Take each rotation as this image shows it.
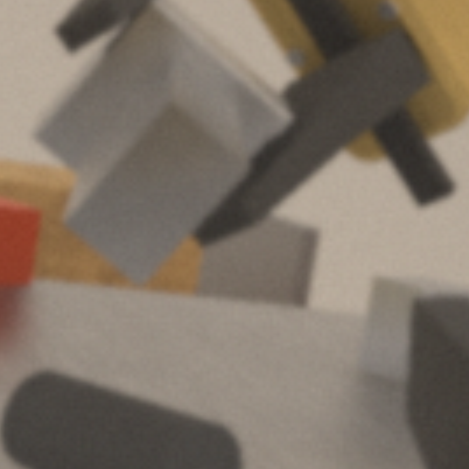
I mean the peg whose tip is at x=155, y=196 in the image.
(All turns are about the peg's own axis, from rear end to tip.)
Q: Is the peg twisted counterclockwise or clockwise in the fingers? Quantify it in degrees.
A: 15 deg counterclockwise
